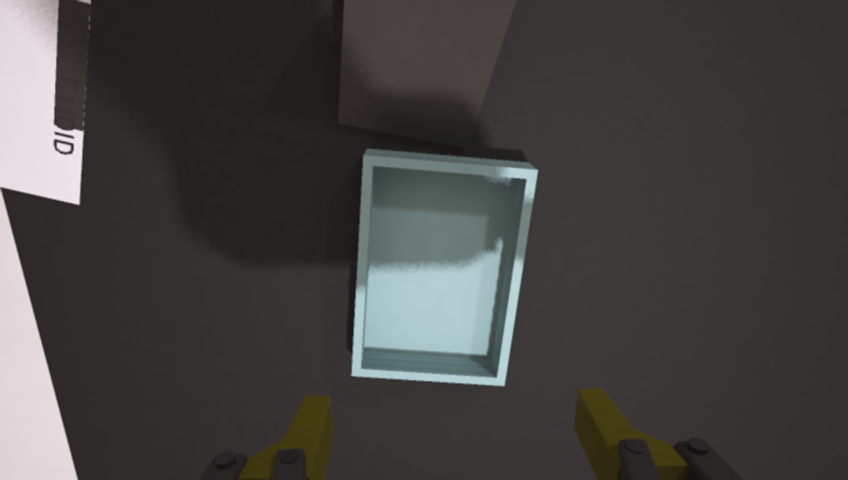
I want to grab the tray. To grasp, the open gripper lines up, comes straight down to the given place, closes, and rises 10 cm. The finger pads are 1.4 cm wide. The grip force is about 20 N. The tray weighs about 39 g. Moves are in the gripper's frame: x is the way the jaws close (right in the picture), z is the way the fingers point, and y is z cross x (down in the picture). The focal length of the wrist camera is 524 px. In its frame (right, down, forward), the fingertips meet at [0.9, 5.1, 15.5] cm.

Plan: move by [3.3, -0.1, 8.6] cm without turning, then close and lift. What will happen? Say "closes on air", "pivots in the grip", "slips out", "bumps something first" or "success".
success

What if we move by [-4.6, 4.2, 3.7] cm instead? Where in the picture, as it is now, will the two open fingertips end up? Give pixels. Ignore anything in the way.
[234, 452] and [421, 446]

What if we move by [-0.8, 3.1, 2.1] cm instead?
[324, 455] and [529, 449]
